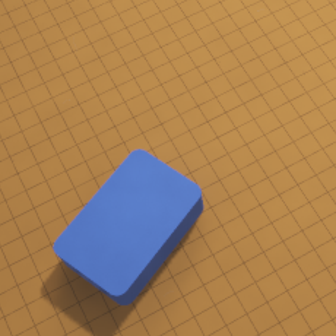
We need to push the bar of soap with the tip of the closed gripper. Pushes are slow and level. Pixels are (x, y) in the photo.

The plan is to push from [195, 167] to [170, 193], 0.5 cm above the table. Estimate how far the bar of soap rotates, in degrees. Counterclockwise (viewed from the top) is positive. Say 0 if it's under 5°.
0
